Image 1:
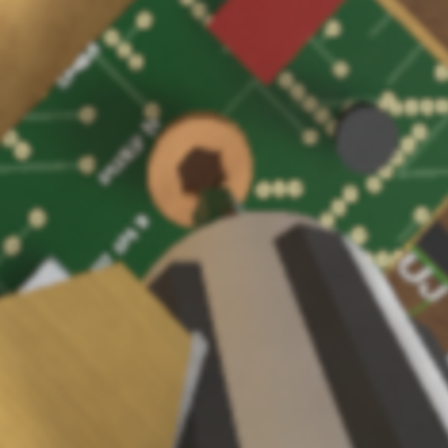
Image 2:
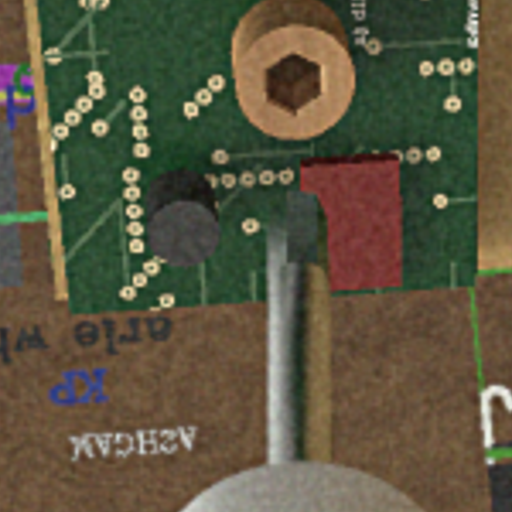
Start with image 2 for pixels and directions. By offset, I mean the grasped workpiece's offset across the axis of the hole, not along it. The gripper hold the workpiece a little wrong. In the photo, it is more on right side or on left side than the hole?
Left side
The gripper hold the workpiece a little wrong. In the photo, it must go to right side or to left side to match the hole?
Right side
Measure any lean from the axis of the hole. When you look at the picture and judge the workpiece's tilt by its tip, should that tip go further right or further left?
The tip should go further left.
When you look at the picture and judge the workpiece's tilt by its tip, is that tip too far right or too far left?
The tip is too far right.
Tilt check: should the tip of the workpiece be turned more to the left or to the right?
left
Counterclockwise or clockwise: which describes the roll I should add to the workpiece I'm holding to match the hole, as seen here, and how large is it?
Clockwise, 20°.
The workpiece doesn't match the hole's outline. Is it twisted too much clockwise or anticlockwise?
anticlockwise
